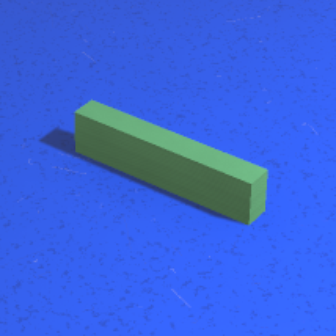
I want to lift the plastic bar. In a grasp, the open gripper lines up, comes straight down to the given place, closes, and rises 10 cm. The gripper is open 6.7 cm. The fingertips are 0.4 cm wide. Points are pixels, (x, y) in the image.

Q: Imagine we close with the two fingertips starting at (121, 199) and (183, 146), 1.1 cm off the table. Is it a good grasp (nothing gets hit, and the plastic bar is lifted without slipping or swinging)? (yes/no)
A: yes
